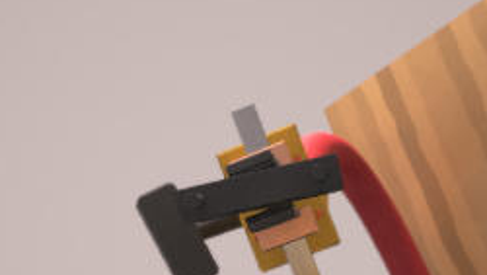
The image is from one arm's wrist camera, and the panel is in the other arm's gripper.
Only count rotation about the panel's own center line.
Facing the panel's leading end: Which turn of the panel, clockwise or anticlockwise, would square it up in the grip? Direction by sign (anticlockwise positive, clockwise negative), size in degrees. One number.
9
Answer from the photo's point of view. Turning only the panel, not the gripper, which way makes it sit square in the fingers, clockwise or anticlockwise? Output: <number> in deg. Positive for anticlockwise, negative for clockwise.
9
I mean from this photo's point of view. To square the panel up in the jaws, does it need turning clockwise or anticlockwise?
Anticlockwise
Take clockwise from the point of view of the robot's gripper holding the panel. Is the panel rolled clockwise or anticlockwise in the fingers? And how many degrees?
Anticlockwise, 9 degrees
